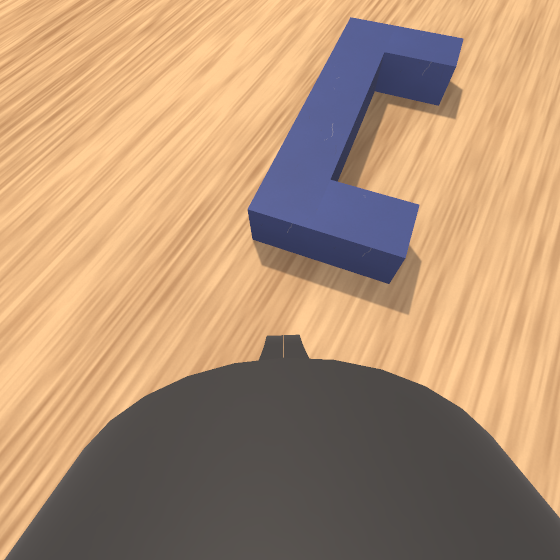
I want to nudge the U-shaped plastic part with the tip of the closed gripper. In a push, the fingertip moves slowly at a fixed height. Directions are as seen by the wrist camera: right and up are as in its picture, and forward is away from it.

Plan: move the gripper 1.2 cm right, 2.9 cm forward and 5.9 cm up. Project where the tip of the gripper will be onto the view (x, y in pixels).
(306, 208)

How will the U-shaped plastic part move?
It slides along with almost no turn.
